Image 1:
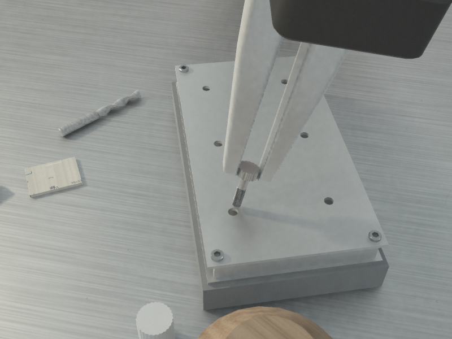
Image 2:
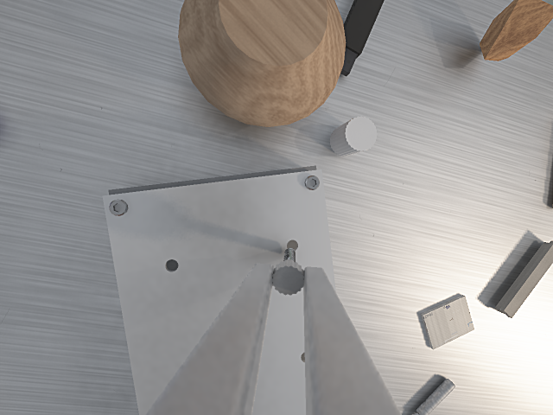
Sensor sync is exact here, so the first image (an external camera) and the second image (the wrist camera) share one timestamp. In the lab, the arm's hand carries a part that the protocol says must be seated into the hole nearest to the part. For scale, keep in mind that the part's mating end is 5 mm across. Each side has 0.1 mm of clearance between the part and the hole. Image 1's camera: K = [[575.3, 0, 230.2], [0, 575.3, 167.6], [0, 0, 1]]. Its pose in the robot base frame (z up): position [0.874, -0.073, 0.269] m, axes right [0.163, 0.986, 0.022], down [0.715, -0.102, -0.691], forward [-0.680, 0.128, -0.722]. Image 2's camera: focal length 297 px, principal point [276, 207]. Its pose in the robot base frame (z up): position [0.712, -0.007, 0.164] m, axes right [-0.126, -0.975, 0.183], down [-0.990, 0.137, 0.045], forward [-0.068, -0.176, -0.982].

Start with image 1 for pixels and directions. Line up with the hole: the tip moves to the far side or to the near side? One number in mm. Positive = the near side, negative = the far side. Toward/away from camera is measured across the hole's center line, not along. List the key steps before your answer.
Image 1: tip at [236, 205], hole at [233, 211]
Image 2: tip at [290, 252], hole at [292, 245]
Let g be the gap along the axis, d the offset away from image 1's camera, and s the offset to the right in image 1
s ≈ 1.4 mm
In image 1 it looks 3.6 mm out along the axis: 0.64 g + 0.77 d = 3.6
In image 2 it looks 3.1 mm across the axis (down is positive): 0.84 d + 0.54 s = 3.1
Solving: g = 2.3 mm, d = 2.8 mm
So: 2.8
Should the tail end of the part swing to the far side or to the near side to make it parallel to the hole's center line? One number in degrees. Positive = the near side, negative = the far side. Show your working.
Tip at [236, 205]
20 mm back along its center line: [246, 174]
If it were straight, that would be at [237, 179]
The difference has a component of 7.0 px to the far side
At about 1.45 px/mm, that's 7.0 / 1.45 = 4.8 mm
Its tail end leans asin(4.8 / 20) = 14° that way, so its tip points to the near side
So: 14
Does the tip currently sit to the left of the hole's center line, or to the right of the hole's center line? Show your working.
Tip at [236, 205], hole at [233, 211]
Gap along the axis ≈ 2.3 mm
Pushed straight in, it lands at [235, 207]
Its miss has a component of 2.7 px right
Scale that way ≈ 1.89 px/mm
Offset = 2.7 / 1.89 = 1.4 mm
So: Right
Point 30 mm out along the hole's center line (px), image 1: [234, 172]
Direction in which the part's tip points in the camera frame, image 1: [-0.26, 0.82, 0.52]
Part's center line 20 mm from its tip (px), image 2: [288, 274]
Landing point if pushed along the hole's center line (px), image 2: [288, 251]
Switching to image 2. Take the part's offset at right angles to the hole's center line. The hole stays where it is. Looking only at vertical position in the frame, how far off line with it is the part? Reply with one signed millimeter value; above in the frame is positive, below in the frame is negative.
-2.7 mm
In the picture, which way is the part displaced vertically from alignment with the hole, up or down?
Down
